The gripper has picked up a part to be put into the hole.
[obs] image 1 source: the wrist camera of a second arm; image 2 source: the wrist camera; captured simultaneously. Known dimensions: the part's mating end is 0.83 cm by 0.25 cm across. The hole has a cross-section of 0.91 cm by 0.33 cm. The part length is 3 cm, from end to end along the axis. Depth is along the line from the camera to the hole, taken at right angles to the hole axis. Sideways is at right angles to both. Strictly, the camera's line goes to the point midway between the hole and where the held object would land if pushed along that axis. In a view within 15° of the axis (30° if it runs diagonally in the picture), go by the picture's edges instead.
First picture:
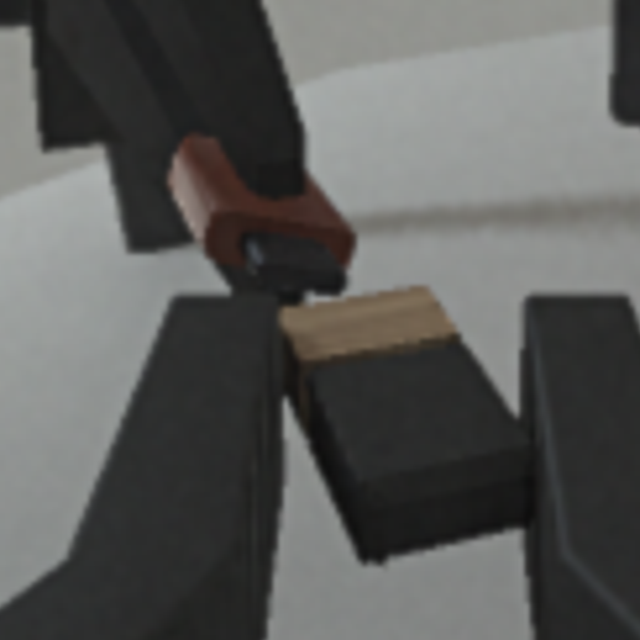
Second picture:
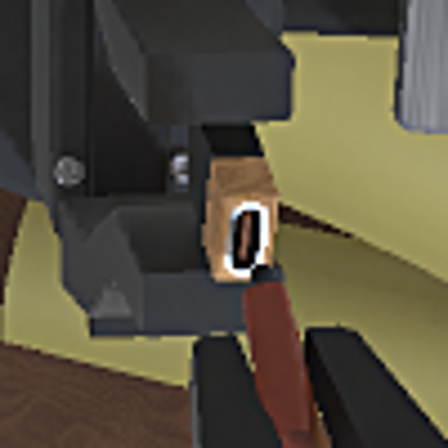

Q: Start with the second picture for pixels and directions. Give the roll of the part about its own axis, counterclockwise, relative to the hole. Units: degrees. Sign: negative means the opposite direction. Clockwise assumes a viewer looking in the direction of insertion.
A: 19

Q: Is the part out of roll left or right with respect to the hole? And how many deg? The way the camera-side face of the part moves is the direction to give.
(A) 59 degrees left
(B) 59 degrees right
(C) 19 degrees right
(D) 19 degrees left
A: D

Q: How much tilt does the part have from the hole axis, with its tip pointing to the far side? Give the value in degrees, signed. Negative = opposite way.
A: 2

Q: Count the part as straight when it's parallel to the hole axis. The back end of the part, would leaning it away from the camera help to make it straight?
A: Yes

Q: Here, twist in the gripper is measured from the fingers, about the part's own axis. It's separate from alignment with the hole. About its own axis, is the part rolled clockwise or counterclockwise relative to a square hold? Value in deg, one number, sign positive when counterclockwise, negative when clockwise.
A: 19

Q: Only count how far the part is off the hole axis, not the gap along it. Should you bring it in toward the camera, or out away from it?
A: In toward the camera

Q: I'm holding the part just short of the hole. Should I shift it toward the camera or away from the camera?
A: I should shift it toward the camera.

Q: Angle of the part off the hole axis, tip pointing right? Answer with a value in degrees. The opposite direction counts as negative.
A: 4
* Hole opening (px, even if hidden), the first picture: [352, 331]
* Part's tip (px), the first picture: [303, 279]
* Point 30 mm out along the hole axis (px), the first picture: [264, 173]
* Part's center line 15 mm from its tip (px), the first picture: [261, 212]
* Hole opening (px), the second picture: [246, 239]
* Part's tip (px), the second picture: [266, 289]
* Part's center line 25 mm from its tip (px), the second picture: [294, 435]
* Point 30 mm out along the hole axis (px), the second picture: [300, 407]
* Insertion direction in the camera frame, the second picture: [-0.09, -0.64, 0.76]
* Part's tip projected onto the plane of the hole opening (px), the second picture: [255, 254]
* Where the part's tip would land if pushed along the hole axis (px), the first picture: [325, 321]

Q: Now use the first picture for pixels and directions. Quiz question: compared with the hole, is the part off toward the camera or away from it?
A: Toward it

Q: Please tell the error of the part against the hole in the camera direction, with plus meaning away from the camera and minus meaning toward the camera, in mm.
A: -2.0 mm
